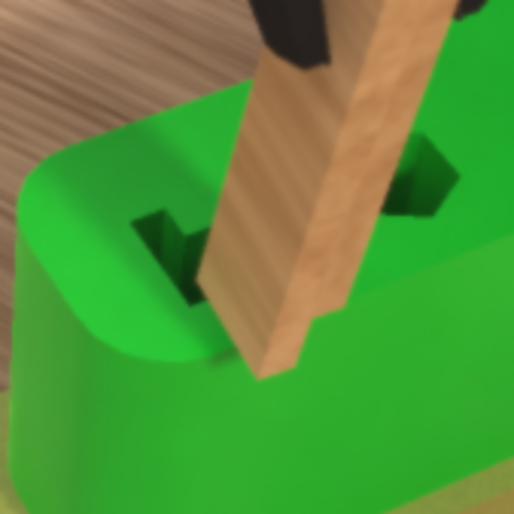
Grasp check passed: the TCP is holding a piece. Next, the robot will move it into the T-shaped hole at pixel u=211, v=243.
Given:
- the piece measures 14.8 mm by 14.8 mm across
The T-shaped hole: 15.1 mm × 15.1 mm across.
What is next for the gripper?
Tilt the piece's back end 5 degrees left and 4 degrees to the far side, pivoting on its tip. Move the piece 9.4 mm left and 12.5 mm to the far side. Then slide it straight in.
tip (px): (279,311)
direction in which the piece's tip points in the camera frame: [-0.06, 0.68, 0.73]
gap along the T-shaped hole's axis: 4.3 mm
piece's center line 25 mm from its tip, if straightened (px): (302,171)
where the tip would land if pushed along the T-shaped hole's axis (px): (276,334)
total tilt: 7 degrees
